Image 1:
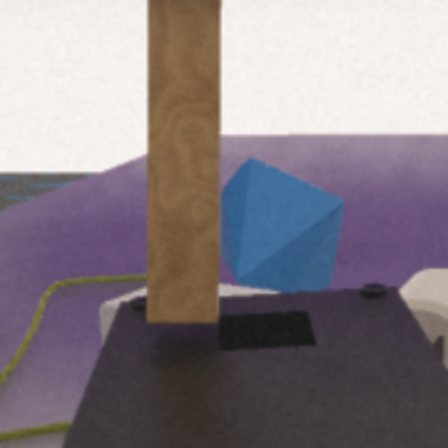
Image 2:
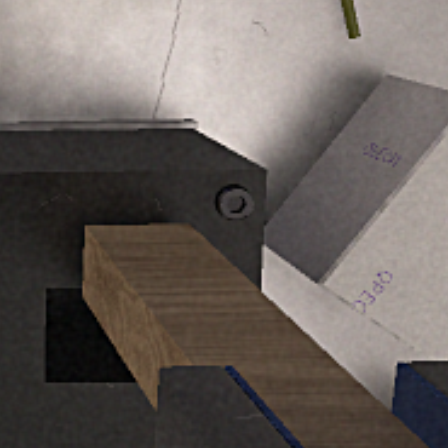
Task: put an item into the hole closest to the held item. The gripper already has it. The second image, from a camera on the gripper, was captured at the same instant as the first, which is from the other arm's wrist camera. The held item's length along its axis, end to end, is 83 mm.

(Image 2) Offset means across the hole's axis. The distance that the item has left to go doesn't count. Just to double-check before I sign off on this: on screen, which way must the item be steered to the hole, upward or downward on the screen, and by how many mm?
Downward, 15.0 mm
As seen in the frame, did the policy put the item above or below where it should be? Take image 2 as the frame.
Above
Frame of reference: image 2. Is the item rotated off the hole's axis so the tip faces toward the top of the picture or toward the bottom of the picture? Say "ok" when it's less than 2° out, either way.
Up
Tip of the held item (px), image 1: (184, 311)
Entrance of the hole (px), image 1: (265, 329)
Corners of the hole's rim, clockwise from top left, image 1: (219, 315), (307, 310), (316, 345), (217, 351)
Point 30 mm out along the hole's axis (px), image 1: (259, 172)
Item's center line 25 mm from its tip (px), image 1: (185, 179)
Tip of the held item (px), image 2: (134, 259)
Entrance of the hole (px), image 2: (109, 335)
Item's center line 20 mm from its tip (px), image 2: (175, 308)
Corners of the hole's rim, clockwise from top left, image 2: (46, 287), (175, 287), (172, 382), (44, 382)
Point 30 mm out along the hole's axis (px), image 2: (163, 414)
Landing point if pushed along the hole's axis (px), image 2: (128, 253)
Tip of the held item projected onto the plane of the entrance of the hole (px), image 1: (185, 329)
